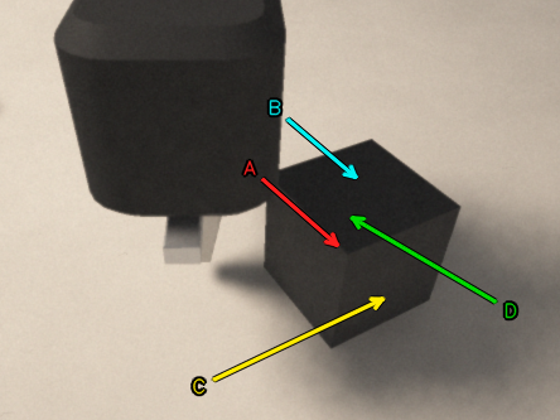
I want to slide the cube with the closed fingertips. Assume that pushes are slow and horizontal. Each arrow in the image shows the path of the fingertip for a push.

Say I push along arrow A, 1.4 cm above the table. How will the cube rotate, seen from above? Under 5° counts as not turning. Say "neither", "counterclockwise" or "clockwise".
neither
